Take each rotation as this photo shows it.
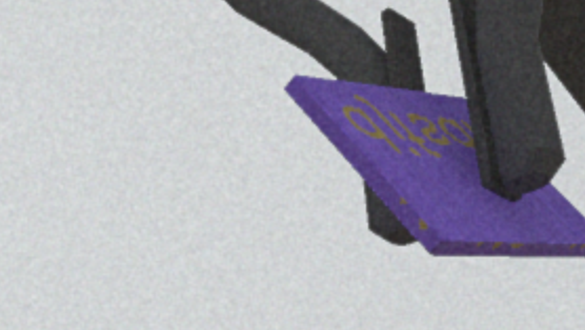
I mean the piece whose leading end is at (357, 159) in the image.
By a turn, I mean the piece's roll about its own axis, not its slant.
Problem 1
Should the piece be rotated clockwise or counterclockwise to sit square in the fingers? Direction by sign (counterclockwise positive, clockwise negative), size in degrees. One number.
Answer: -22
